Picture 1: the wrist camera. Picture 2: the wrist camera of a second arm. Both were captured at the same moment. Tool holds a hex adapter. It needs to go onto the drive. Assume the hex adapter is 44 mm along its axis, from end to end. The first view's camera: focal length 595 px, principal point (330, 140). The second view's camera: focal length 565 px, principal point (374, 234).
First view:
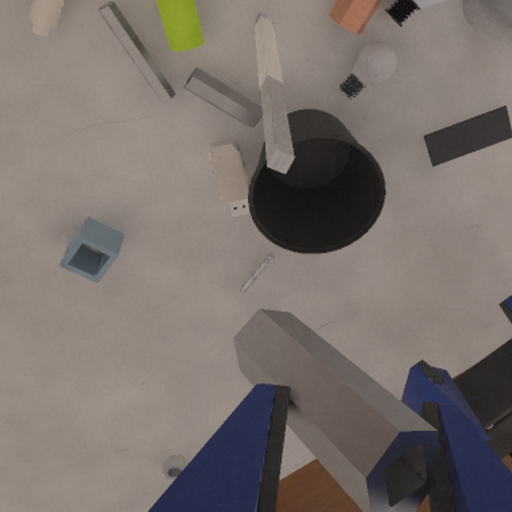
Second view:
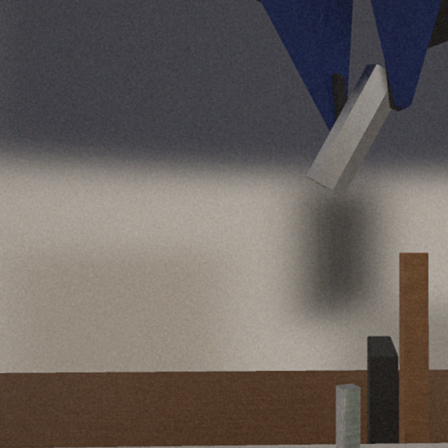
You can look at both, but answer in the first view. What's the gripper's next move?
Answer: Tilt the hex adapter's rear end 25.3° to the left and 14.5° further from the camera, pivoting on its leading end. Turn it 32.7° clockwise, as seen from its rear end. Shift the hex adapter 7 mm to the right and 4 mm nearer to the camera. Then slide it straight on.
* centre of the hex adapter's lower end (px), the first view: (264, 340)
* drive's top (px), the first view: (280, 161)
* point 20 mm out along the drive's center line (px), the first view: (285, 196)
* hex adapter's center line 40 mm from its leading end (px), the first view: (389, 459)
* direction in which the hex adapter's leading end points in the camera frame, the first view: [-0.53, -0.14, 0.83]
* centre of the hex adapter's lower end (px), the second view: (324, 187)
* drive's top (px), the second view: (348, 386)
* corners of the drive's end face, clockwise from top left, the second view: (335, 385), (352, 383), (360, 387), (343, 389)
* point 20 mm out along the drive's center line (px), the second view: (348, 326)
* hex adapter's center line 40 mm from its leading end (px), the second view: (380, 84)
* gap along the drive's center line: 67 mm
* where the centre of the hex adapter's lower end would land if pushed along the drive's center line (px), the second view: (323, 386)
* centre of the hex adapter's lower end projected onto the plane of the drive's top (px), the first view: (256, 174)
